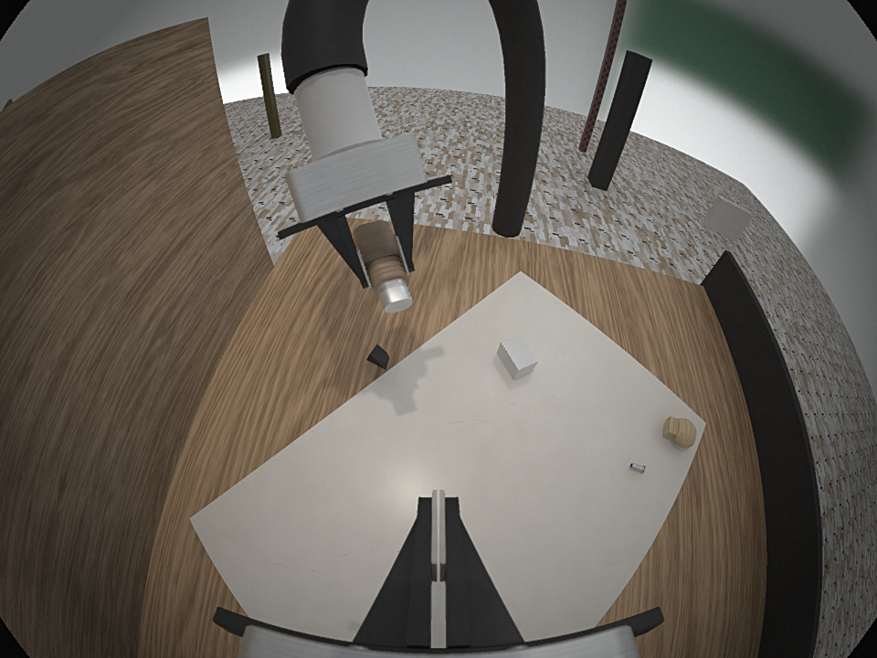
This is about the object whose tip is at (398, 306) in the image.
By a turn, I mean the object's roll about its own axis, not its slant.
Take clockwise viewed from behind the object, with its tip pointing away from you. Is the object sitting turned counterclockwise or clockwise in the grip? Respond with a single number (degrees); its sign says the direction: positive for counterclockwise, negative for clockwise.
9.1
